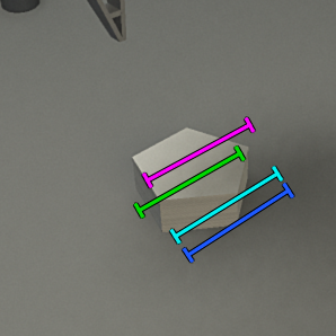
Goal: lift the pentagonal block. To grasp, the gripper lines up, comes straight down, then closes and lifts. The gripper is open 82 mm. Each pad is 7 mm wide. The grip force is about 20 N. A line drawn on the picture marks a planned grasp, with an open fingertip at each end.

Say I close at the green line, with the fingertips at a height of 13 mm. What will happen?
It's held firmly, and lifts cleanly.
